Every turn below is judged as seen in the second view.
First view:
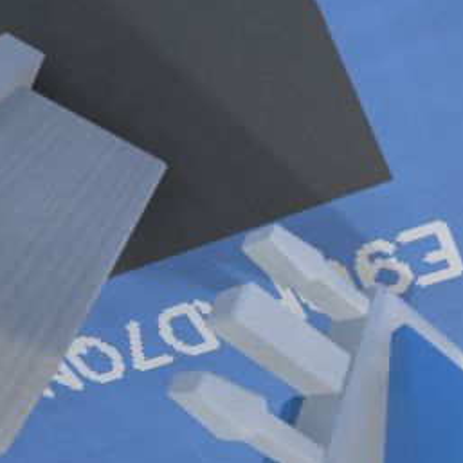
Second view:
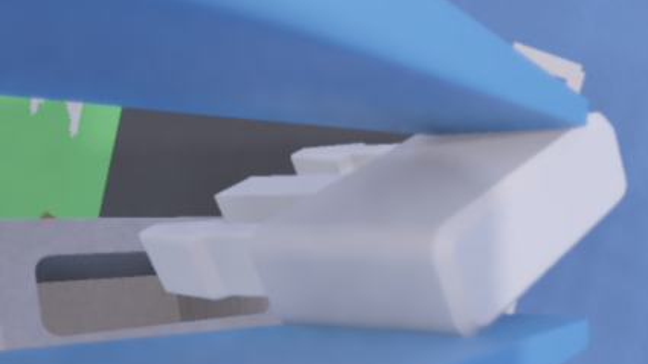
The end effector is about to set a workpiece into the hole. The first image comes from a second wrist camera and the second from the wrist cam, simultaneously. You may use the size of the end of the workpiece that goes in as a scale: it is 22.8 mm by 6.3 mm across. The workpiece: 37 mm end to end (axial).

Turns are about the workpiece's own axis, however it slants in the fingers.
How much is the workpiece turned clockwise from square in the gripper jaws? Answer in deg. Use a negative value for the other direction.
-26

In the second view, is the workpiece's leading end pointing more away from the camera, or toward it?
Away
